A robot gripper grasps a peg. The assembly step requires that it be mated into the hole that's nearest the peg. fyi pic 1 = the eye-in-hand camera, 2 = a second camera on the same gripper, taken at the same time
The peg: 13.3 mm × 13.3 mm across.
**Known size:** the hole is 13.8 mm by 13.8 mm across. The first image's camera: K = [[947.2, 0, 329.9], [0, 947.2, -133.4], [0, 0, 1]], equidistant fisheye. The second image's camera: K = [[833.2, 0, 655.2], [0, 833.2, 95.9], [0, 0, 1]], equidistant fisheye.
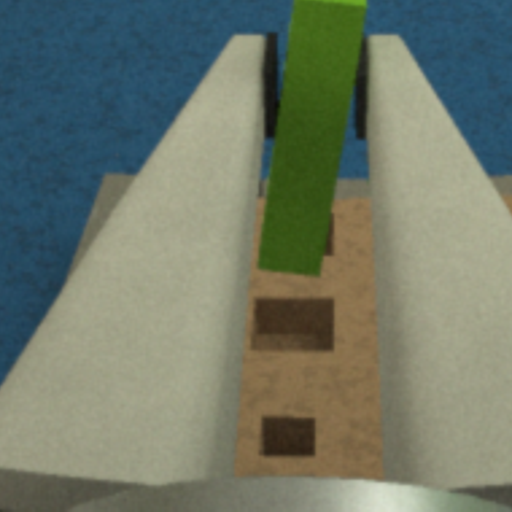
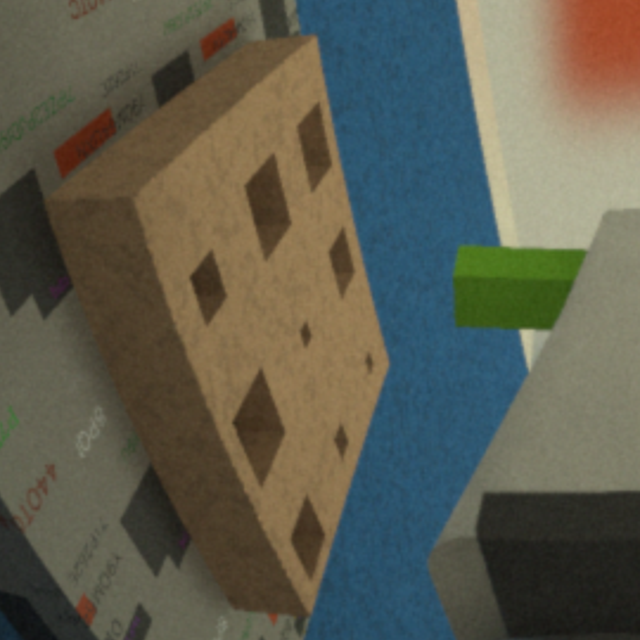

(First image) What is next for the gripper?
Tilt the peg's rear end 8° left and 2° to the near side, pivoting on its leading end. Move the peg 0.0019 m left. Then push it straight in.
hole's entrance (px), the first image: (287, 436)
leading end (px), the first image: (289, 255)
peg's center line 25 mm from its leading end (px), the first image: (304, 159)
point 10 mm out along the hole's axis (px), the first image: (286, 411)
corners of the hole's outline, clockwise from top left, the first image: (261, 416), (315, 417), (314, 456), (258, 455)
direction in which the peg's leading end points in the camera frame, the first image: [-0.14, 0.96, 0.22]
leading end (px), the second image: (456, 285)
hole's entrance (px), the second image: (209, 287)
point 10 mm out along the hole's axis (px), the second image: (245, 286)
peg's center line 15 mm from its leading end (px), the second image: (523, 288)
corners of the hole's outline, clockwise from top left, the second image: (212, 247), (227, 296), (206, 327), (189, 277)
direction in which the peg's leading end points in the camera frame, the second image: [-0.99, -0.04, -0.13]
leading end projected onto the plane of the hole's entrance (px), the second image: (212, 292)
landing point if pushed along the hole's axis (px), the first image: (295, 435)
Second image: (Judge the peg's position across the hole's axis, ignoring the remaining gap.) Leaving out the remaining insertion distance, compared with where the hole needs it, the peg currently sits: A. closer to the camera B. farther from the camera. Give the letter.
B
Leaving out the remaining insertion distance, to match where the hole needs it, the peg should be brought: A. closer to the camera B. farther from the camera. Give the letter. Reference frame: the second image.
A
